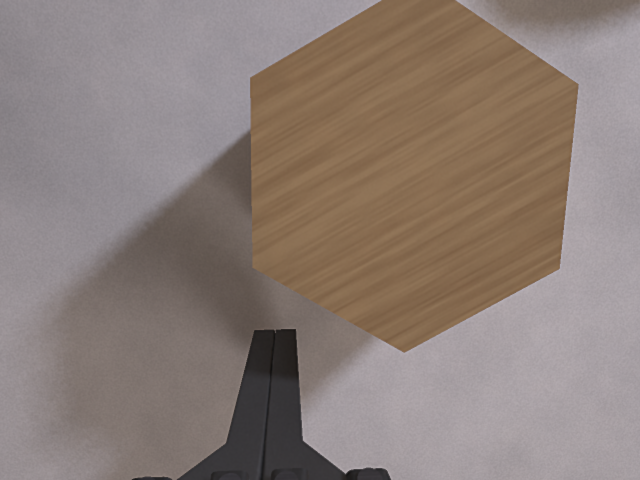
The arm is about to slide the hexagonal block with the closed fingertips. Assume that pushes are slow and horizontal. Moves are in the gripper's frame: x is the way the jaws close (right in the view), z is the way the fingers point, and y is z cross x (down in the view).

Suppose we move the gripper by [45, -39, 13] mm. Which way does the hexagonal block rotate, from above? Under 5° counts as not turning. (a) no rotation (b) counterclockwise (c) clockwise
b

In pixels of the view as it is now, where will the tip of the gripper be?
[431, 214]
